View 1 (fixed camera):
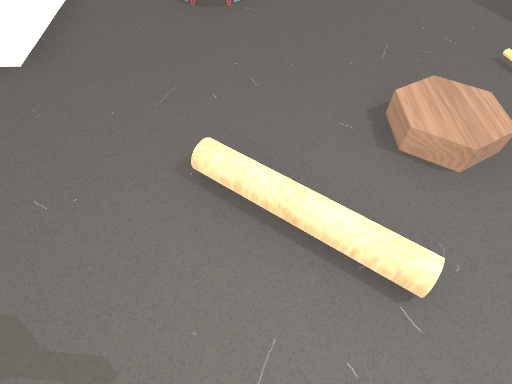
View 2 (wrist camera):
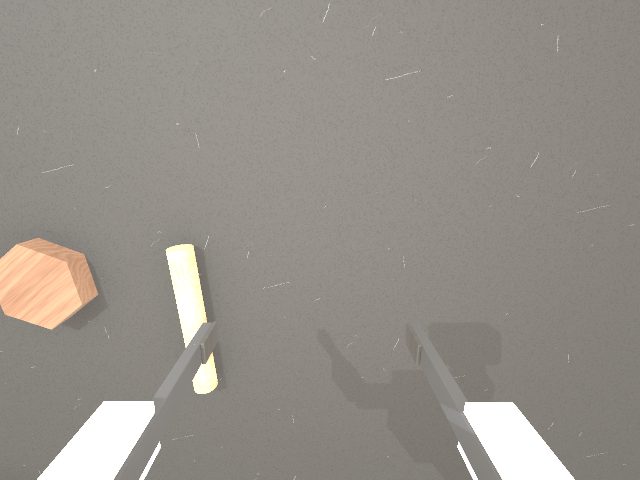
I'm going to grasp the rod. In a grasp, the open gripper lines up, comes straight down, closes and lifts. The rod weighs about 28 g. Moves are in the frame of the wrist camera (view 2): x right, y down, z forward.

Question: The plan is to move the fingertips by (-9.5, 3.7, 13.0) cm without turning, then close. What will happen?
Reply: It's held firmly, and lifts cleanly.

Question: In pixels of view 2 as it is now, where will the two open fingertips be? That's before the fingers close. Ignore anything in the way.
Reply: (161, 328) and (261, 329)

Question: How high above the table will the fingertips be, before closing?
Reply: 0.5 cm

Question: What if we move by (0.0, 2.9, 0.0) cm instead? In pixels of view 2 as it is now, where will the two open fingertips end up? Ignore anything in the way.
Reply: (217, 392) and (405, 392)

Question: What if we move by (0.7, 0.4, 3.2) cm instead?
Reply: (247, 321) and (401, 322)

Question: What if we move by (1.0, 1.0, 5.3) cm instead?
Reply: (260, 321) and (397, 323)

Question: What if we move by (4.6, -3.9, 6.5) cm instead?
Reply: (315, 246) and (444, 248)

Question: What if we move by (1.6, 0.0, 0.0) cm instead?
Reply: (252, 330) and (439, 331)

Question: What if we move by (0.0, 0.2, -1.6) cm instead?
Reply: (205, 347) and (415, 348)

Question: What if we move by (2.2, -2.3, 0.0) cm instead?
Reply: (264, 282) and (450, 283)

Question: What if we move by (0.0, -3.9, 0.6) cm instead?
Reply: (221, 249) and (401, 251)
